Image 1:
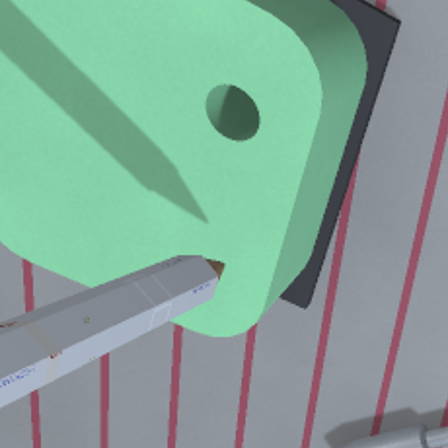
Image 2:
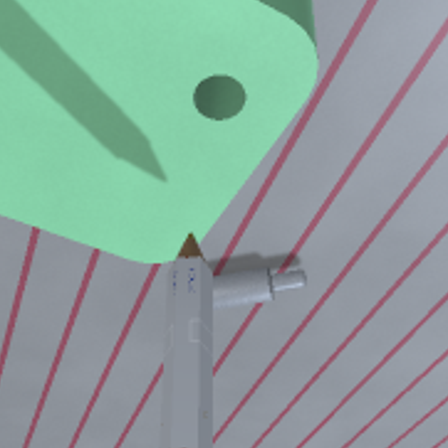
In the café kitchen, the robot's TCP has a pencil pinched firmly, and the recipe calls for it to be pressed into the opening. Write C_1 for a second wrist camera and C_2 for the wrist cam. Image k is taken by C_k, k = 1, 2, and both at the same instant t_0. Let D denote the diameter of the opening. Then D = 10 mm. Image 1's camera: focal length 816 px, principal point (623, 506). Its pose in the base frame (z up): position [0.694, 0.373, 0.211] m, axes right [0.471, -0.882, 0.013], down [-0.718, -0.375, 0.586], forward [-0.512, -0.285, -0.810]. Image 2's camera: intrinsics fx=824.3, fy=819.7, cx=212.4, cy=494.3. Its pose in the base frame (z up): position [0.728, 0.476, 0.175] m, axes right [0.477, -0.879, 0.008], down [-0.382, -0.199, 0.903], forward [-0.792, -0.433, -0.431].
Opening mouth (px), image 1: (232, 113)
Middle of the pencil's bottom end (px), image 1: (222, 264)
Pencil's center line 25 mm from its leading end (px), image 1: (160, 292)
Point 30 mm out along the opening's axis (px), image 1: (163, 149)
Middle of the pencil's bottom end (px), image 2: (190, 234)
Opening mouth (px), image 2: (219, 98)
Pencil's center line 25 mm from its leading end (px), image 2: (189, 316)
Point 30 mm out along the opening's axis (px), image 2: (221, 217)
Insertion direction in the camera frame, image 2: [-0.01, -0.90, 0.43]
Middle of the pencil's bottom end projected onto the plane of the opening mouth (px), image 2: (191, 201)
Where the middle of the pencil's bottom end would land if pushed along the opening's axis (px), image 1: (239, 249)
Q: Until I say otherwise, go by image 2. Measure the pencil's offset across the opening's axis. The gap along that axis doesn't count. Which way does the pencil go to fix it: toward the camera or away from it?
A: Toward the camera, 26 mm.
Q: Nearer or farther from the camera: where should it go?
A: nearer
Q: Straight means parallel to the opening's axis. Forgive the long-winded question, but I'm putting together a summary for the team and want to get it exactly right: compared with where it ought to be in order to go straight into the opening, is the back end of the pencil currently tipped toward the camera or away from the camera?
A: Toward
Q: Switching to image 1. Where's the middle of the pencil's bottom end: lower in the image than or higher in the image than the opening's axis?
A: Lower
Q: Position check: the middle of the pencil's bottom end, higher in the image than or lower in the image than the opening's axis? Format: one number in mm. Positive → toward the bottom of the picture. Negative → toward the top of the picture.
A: 26
